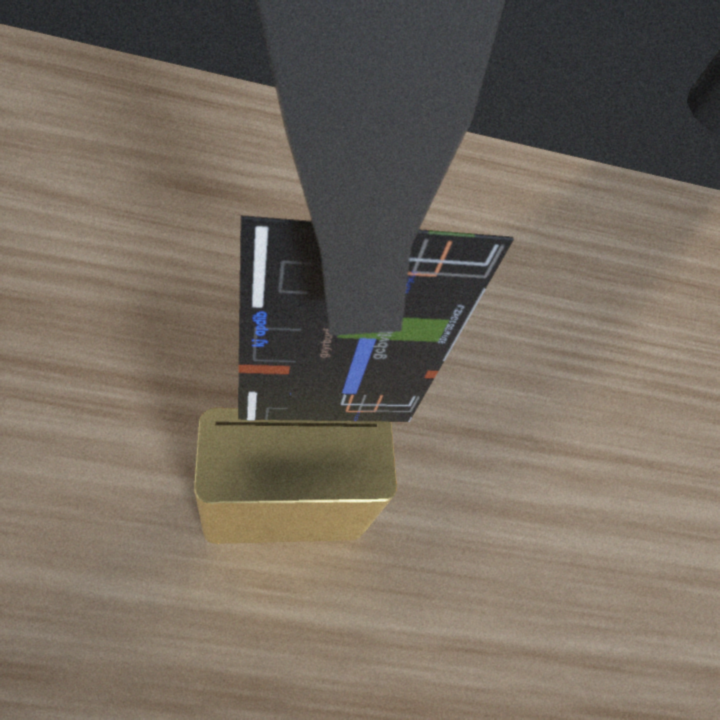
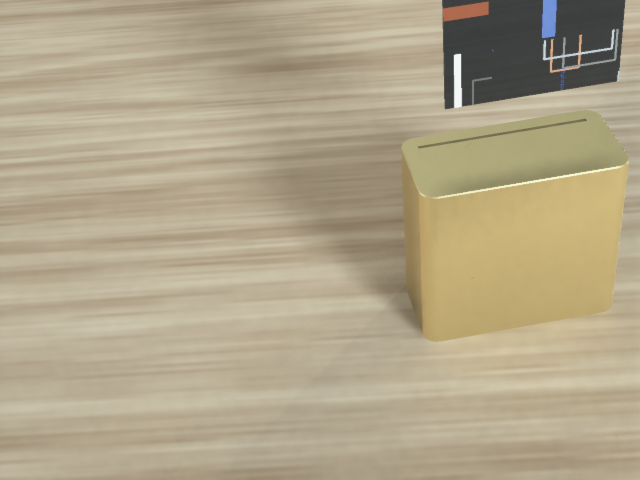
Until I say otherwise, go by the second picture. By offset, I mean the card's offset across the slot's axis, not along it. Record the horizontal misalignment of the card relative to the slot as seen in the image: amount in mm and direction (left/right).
8.4 mm right
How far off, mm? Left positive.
-8.4 mm
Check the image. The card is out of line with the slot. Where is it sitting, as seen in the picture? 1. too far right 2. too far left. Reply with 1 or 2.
1
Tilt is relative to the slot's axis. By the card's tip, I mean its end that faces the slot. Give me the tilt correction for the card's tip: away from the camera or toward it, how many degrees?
Away from the camera, 3°
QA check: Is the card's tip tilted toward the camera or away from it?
The tip is tilted 3° toward the camera.
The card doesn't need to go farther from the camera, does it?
Yes, it does.
